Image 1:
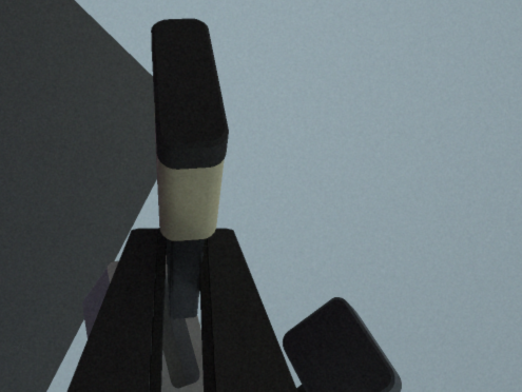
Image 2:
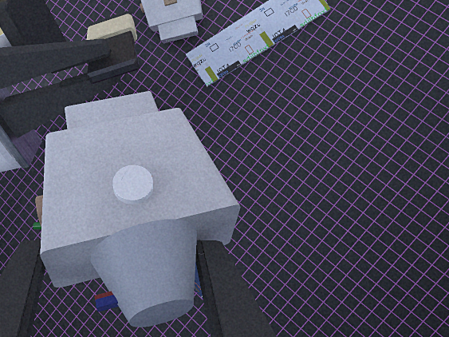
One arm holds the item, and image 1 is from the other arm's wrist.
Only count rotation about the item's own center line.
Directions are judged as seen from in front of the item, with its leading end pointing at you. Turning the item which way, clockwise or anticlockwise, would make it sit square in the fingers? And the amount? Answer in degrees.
3° anticlockwise
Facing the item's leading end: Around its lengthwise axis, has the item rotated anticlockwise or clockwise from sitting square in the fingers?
Clockwise
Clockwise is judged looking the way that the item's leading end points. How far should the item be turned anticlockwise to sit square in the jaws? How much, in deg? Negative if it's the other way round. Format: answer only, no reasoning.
-3
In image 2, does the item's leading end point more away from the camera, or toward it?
Away
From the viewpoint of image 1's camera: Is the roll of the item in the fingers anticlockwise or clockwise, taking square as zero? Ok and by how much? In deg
3° clockwise
